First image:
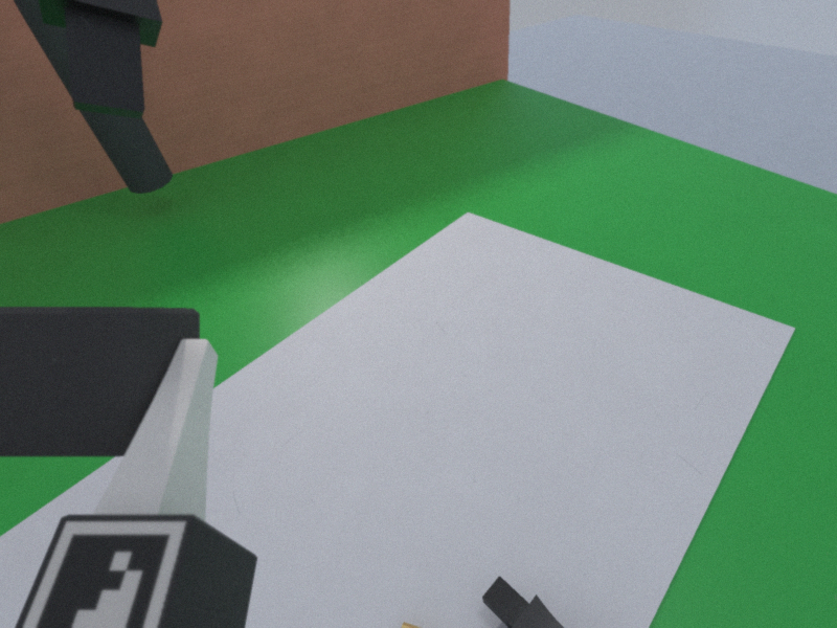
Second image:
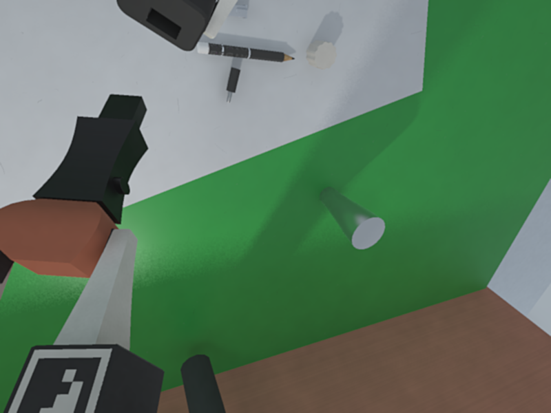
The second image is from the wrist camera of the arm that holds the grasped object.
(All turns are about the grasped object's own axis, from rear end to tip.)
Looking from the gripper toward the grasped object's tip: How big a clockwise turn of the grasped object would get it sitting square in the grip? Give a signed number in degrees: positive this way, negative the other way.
-4
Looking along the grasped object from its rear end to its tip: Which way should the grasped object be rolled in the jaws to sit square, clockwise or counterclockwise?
counterclockwise
